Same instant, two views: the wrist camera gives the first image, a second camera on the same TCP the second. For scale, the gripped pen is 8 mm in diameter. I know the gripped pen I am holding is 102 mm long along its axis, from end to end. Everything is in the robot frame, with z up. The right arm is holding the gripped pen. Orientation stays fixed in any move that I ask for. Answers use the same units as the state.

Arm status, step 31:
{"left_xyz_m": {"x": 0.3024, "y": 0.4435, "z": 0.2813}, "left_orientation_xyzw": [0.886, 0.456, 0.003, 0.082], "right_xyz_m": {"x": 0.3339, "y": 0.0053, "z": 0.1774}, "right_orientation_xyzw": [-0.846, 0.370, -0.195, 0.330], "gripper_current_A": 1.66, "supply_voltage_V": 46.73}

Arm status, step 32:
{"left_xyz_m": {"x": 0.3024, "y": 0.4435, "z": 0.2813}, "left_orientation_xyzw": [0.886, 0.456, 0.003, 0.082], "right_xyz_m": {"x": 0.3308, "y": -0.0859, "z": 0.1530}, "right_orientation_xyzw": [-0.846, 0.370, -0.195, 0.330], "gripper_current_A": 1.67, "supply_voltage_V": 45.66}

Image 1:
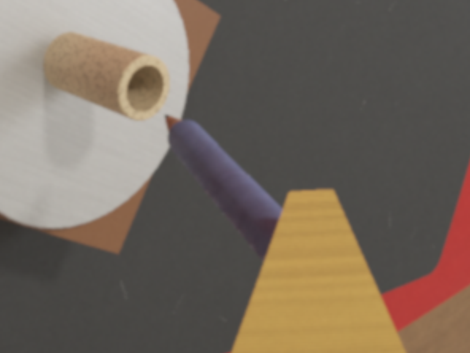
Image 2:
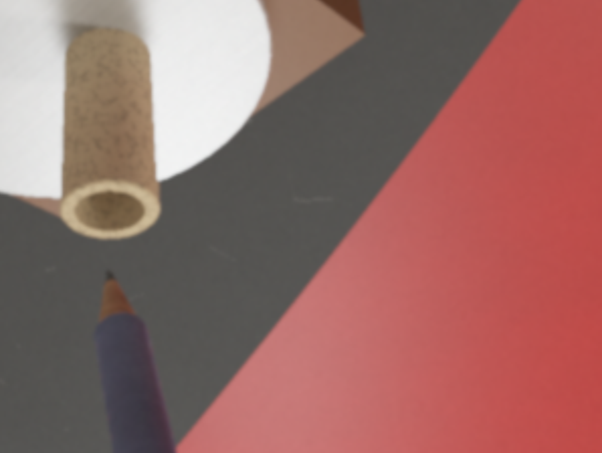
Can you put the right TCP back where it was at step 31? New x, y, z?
{"x": 0.3339, "y": 0.0053, "z": 0.1774}
